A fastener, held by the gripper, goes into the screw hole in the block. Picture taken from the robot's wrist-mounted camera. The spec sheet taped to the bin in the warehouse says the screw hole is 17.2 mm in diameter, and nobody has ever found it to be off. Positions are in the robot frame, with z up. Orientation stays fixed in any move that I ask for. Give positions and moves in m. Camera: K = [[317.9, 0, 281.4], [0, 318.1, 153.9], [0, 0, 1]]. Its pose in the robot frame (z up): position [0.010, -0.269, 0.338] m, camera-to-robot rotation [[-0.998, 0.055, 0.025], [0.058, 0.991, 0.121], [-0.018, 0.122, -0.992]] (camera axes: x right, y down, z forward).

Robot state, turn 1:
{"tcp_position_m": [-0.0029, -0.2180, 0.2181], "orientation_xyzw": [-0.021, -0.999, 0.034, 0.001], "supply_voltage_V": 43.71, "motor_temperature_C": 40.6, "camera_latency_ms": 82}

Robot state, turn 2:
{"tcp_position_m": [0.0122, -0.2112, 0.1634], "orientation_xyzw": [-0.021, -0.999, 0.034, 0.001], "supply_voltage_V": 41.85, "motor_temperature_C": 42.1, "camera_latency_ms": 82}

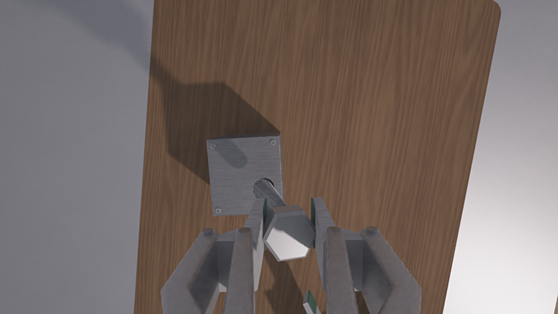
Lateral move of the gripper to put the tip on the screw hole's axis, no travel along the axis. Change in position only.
[0.0001, 0.0050, 0.0000]

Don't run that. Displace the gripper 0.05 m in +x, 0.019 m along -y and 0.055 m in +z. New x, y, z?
[0.0622, -0.2302, 0.2184]
